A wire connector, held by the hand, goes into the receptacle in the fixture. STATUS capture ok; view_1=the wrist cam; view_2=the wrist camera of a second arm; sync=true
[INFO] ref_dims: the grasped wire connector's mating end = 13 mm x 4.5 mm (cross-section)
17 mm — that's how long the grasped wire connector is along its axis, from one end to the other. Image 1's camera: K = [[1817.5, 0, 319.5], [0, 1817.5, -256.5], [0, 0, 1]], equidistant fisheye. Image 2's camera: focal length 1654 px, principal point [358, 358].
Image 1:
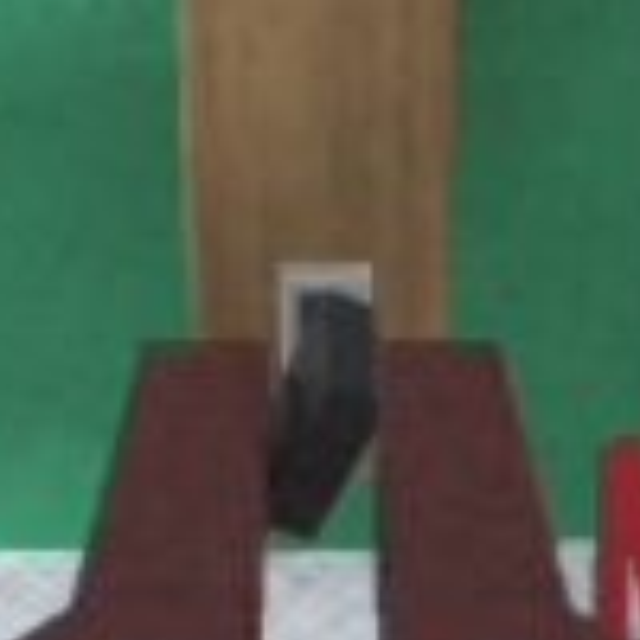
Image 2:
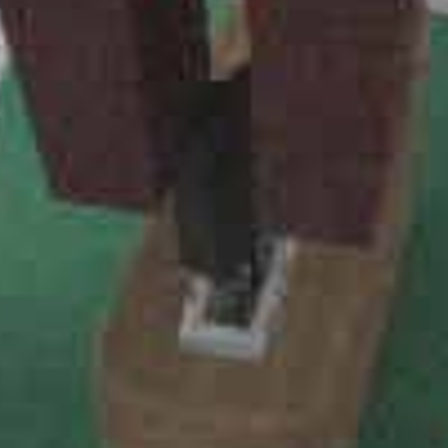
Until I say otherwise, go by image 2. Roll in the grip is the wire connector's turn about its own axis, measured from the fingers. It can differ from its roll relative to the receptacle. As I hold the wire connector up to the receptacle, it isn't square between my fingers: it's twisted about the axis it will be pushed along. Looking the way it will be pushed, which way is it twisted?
Clockwise
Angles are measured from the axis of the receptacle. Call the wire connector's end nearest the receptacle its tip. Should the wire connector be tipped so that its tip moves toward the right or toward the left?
Its tip should move toward the left.
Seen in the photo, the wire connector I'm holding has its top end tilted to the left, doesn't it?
Yes
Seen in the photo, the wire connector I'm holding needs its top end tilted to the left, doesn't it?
No
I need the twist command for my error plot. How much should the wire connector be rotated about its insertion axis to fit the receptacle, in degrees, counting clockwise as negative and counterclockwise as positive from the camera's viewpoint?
23°
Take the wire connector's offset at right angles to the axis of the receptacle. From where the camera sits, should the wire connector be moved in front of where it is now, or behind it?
in front
